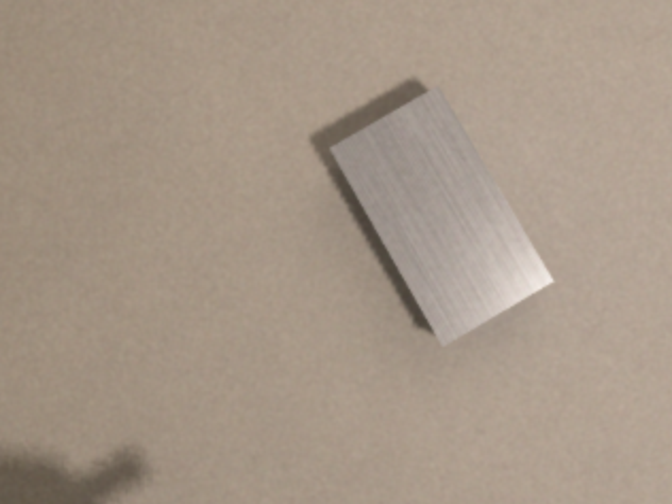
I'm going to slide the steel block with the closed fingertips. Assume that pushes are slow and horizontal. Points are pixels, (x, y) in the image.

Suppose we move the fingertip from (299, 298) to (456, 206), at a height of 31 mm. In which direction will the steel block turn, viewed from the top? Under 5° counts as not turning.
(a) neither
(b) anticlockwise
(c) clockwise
a
